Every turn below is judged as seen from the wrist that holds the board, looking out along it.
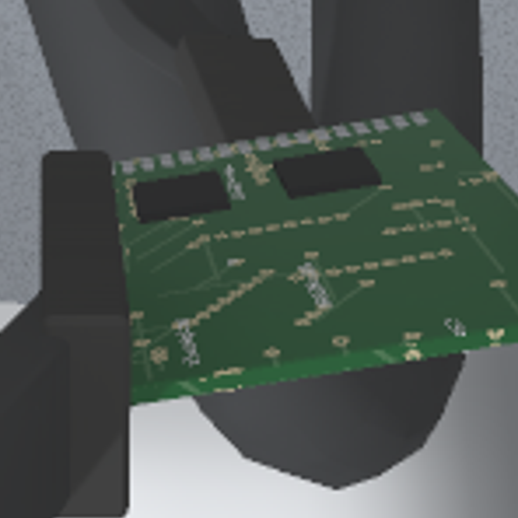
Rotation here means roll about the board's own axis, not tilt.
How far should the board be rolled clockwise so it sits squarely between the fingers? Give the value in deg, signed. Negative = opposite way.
9
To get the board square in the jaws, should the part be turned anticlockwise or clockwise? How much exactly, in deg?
Clockwise, 9°
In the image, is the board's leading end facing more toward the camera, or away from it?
Away
